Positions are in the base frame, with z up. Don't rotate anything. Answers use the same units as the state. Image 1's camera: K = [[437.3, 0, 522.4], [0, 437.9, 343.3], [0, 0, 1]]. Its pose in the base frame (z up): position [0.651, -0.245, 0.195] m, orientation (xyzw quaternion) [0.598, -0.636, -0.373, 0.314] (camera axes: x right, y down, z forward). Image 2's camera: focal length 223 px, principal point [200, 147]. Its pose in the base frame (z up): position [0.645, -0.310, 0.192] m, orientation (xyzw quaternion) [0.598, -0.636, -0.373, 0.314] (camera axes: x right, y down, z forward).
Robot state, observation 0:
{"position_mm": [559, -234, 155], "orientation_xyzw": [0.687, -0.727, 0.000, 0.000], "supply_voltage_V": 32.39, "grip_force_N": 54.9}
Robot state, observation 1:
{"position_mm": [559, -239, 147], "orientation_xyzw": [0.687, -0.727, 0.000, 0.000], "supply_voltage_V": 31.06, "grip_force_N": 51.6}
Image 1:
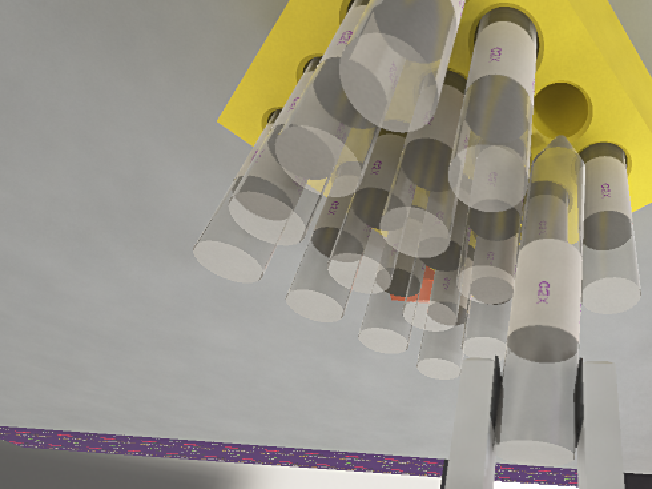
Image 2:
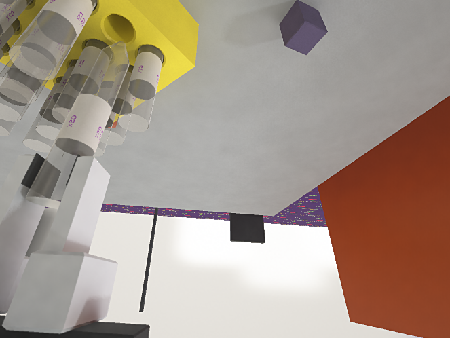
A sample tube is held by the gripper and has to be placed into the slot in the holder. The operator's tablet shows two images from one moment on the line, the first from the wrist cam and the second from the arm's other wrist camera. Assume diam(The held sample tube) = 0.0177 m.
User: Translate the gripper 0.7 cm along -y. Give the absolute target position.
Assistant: [559, -246, 147]
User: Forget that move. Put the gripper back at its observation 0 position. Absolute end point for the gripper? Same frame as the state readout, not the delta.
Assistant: [559, -234, 155]
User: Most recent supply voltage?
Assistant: 31.06 V
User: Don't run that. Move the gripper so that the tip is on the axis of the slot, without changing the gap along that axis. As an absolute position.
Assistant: [566, -239, 147]
